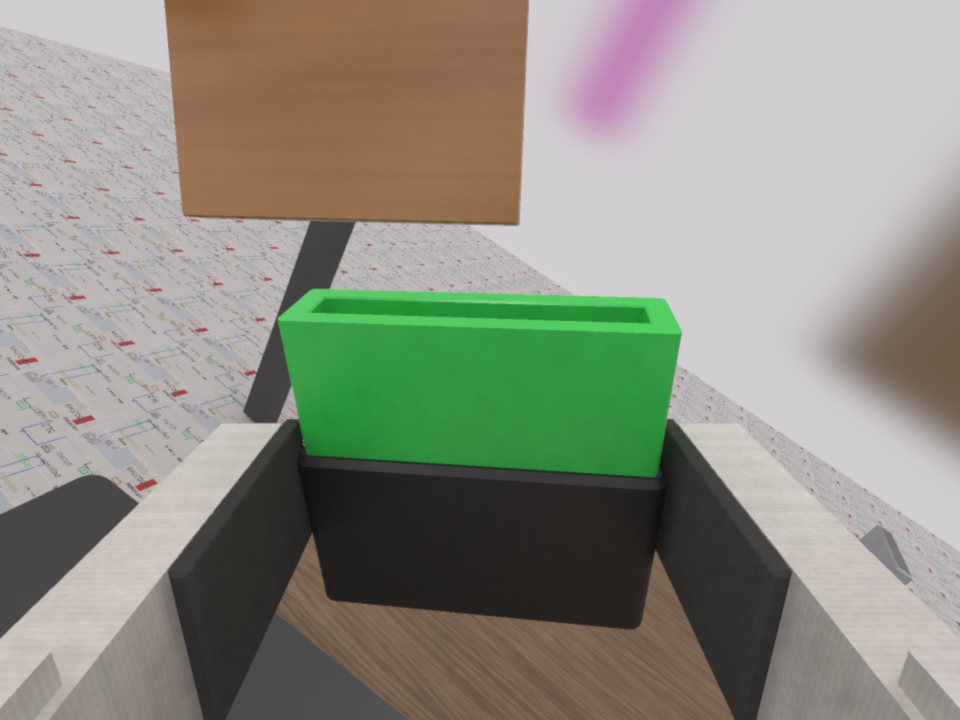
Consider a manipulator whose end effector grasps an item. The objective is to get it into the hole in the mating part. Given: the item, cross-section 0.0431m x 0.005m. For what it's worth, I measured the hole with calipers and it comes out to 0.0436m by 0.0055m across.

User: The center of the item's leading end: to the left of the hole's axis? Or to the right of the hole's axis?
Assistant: Left
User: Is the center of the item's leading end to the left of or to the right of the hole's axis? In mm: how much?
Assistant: Left, 15.2 mm
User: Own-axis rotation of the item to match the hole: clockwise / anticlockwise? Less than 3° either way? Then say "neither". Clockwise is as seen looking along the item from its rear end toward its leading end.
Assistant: neither
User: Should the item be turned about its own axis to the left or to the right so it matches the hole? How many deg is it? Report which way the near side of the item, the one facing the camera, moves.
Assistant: Left, 1°
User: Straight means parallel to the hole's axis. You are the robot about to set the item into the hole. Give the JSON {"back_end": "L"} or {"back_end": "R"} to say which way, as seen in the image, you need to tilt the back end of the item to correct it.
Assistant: {"back_end": "L"}
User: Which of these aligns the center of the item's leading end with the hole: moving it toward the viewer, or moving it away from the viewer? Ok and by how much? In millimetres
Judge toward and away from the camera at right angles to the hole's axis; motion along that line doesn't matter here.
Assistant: Toward, 6.5 mm
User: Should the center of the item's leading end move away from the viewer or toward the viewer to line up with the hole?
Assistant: Toward
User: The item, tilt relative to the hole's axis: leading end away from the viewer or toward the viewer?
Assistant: Toward
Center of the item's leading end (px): (351, 221)
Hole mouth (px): (476, 308)
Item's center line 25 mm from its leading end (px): (347, 4)
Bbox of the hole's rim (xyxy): [308, 296, 651, 322]
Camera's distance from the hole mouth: 7.0 cm
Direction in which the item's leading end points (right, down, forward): [-0.03, 0.98, 0.21]
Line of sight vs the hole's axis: 68°
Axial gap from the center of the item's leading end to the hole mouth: 10.6 mm
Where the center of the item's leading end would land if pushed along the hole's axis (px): (361, 298)
